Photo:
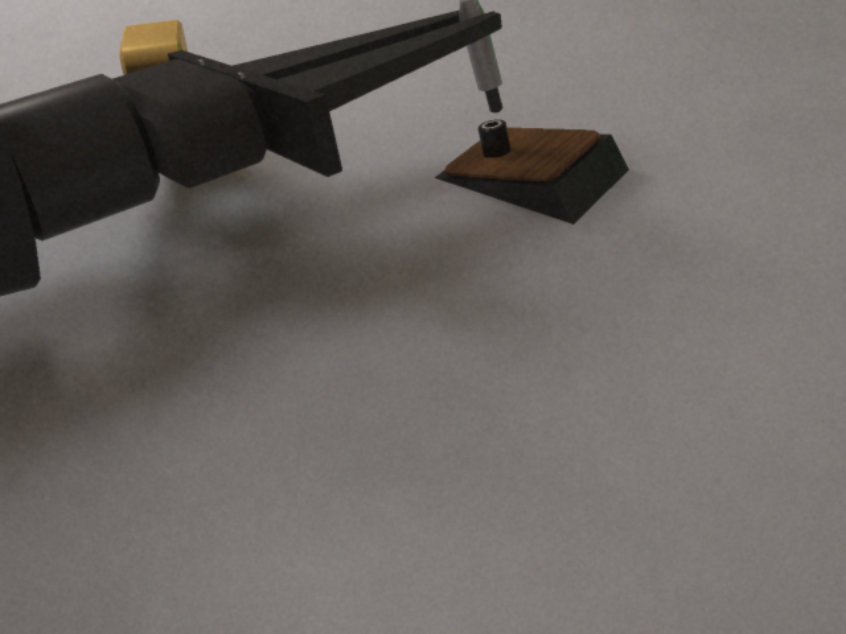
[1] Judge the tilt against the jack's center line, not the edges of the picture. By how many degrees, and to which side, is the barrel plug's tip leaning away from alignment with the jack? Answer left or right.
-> 4 degrees, right
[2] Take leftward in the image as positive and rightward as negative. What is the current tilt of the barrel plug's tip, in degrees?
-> -4°
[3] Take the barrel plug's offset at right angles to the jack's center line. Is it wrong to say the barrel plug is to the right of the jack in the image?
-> No
